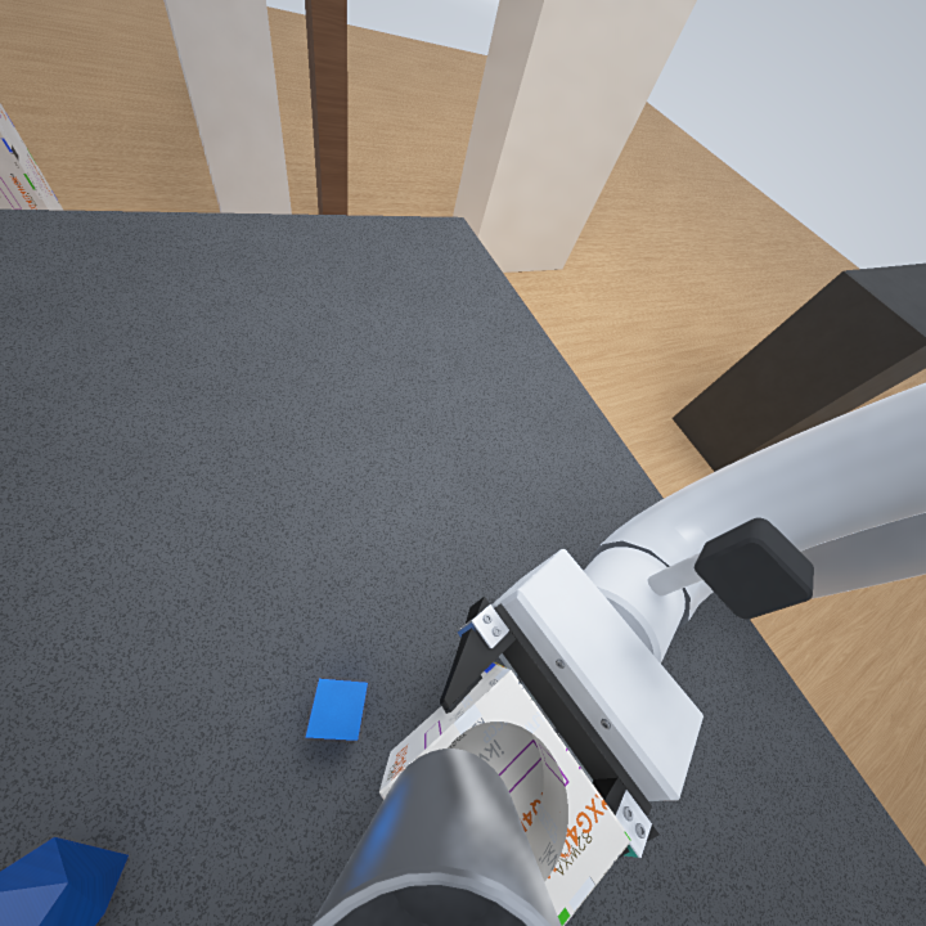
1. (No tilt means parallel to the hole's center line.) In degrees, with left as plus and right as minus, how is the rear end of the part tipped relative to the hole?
+6°

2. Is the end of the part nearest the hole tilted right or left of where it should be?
right

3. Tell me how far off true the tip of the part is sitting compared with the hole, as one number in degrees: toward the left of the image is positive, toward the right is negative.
-6°

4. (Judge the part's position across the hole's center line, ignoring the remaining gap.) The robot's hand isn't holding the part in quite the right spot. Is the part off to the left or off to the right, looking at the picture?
It's off to the left.

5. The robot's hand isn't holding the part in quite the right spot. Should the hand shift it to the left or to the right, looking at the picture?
It should shift it to the right.
